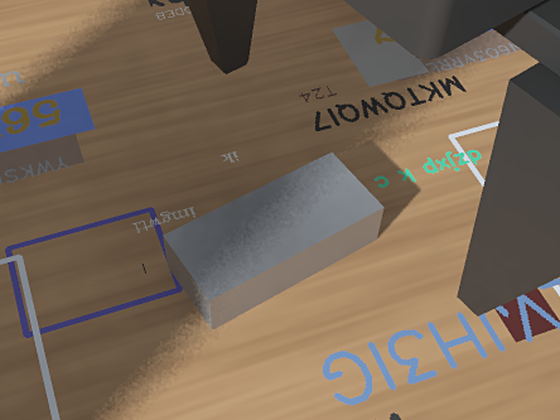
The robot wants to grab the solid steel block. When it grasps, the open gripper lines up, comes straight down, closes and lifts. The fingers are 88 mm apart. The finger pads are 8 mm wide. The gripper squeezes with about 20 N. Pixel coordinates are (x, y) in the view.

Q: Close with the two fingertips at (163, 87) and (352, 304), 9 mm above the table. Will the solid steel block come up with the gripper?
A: Yes
